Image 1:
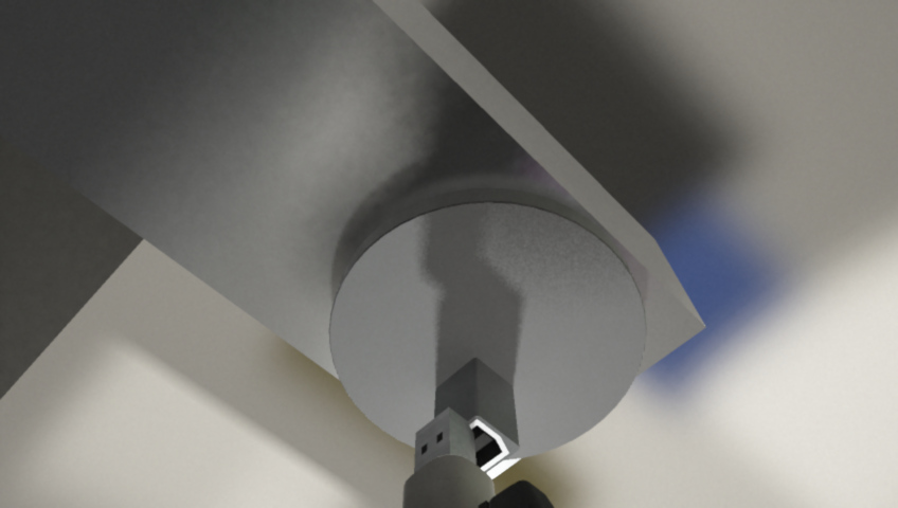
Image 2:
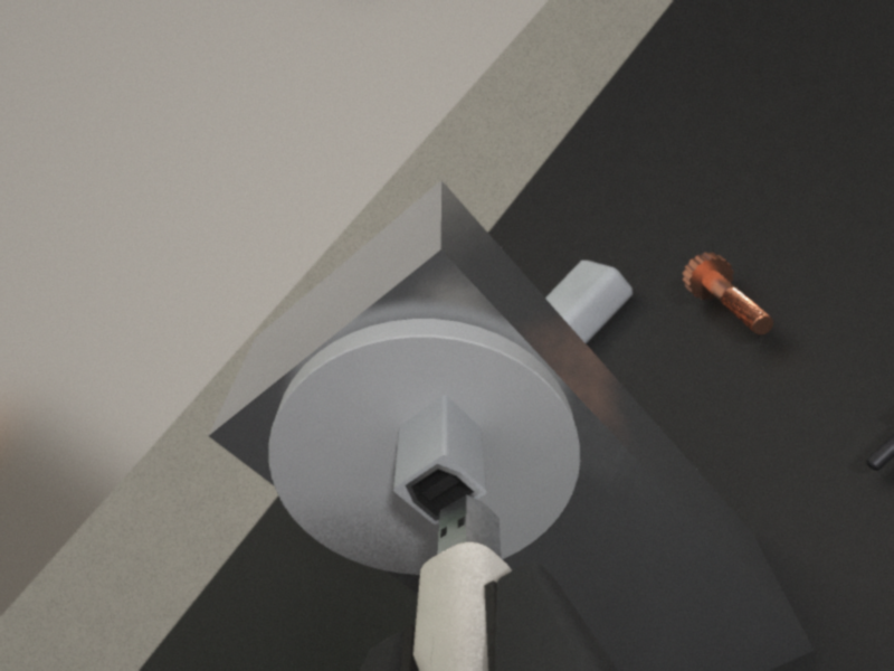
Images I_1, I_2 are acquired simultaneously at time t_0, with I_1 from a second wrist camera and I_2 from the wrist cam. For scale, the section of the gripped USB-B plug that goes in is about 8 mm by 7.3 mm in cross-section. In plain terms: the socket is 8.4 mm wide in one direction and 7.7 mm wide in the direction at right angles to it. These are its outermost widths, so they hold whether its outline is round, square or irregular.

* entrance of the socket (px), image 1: (475, 449)
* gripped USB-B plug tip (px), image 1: (447, 430)
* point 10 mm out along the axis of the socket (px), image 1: (476, 494)
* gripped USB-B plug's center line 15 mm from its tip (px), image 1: (448, 500)
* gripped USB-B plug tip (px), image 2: (466, 514)
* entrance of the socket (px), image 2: (440, 490)
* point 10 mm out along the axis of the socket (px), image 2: (439, 537)
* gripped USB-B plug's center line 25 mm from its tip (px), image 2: (465, 650)
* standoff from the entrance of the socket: 0 mm
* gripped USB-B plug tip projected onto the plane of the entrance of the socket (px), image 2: (466, 513)
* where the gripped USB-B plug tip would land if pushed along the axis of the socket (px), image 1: (447, 429)
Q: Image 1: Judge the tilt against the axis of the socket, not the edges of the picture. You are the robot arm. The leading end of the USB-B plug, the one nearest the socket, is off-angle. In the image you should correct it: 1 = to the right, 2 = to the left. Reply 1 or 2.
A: 1
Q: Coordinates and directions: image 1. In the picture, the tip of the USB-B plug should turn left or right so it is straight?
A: right
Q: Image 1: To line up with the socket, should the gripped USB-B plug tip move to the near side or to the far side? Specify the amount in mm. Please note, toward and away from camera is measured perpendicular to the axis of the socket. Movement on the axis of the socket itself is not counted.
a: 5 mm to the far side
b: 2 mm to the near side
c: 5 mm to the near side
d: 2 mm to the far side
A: a
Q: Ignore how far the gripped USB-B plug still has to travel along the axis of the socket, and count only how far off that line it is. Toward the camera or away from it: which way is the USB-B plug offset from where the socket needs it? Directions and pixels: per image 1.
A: Toward
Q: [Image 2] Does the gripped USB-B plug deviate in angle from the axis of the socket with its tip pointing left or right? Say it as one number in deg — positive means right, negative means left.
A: 2
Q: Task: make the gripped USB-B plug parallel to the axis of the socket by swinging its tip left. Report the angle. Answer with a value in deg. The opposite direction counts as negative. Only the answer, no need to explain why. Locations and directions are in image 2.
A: 2
